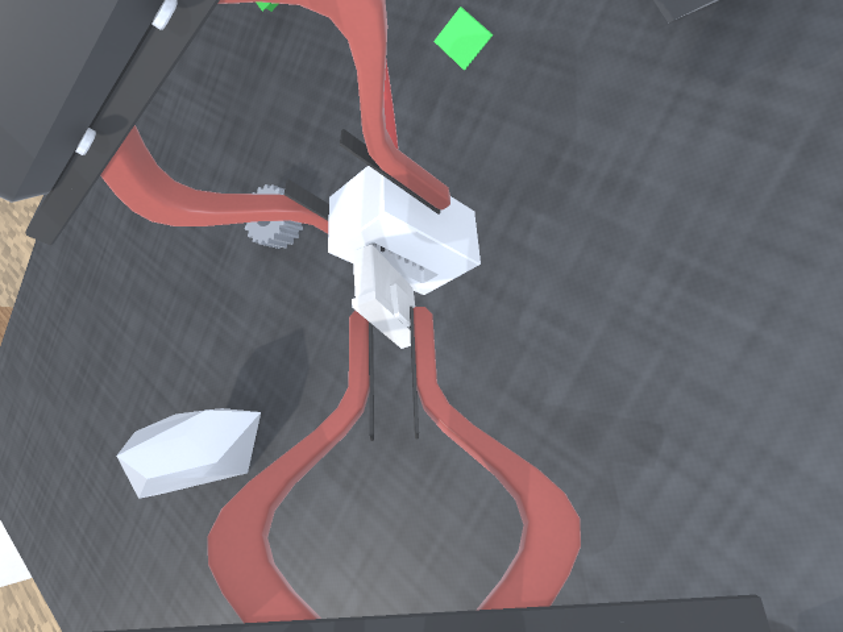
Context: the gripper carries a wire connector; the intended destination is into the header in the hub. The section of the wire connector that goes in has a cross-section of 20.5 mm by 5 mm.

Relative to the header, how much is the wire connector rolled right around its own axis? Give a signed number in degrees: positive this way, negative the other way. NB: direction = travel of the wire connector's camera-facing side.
20
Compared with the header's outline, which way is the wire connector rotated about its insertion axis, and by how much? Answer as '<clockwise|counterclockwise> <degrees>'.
clockwise 20
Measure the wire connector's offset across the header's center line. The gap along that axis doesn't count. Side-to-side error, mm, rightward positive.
-3.5 mm
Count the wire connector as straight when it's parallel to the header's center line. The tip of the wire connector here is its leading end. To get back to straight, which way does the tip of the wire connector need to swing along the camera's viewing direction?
Toward the camera
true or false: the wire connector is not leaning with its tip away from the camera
false
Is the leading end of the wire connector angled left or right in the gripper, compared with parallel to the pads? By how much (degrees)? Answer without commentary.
Left, 3°
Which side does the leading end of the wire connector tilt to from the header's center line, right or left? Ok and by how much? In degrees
Left, 3°
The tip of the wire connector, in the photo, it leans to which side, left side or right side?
left
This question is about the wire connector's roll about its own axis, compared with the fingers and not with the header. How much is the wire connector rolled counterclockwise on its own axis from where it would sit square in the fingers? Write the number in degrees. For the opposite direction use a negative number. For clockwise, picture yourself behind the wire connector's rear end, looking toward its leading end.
27
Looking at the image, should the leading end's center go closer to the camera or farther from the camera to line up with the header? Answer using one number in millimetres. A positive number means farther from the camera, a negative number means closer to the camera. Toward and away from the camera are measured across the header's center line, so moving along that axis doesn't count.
0.3
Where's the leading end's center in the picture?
[384, 270]
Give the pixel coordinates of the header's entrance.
[399, 264]
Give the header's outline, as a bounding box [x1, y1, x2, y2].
[356, 241, 439, 283]
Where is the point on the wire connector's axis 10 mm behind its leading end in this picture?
[387, 306]
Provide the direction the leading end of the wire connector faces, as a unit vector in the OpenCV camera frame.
[-0.11, -0.85, 0.52]
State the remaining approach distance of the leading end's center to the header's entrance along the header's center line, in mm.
1.7 mm
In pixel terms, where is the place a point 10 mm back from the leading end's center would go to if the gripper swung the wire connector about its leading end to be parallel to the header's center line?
[385, 308]
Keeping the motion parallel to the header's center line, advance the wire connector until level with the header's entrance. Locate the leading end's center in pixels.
[384, 264]
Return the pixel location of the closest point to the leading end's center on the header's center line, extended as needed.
[399, 270]
